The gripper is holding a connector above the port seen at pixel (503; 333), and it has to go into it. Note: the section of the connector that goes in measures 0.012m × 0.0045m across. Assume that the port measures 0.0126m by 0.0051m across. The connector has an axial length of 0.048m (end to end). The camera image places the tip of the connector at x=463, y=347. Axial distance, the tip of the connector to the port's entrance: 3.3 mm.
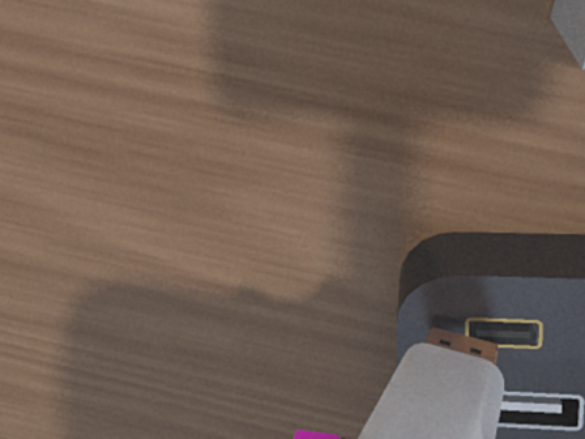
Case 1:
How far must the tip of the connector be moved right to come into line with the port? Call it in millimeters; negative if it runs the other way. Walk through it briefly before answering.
Tip at x=463, y=347, port at x=503, y=333
Gap along the axis ≈ 3.3 mm
Pushed straight in, it lands at x=462, y=334
Its miss has a component of 41.3 px left
Scale that way ≈ 5.54 px/mm
Offset = 41.3 / 5.54 = 7.5 mm
Final answer: 7.5
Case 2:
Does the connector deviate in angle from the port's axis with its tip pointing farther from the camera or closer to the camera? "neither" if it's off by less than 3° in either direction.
farther
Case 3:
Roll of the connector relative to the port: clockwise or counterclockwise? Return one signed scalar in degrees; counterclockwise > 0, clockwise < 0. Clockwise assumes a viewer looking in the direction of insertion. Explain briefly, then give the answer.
Across its tip, its midline runs from x=430, y=338 to x=496, y=356
Matched to the port, that would run from x=429, y=342 to x=497, y=352
So it's rolled about 7° clockwise
Final answer: -7
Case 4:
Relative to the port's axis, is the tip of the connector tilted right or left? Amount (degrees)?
9° right
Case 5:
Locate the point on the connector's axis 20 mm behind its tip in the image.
x=444, y=397
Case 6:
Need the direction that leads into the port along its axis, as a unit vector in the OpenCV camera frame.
[0.12, -0.31, 0.94]
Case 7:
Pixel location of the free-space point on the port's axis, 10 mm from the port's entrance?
x=509, y=374
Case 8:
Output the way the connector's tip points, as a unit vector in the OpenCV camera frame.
[0.31, 0.03, 0.95]
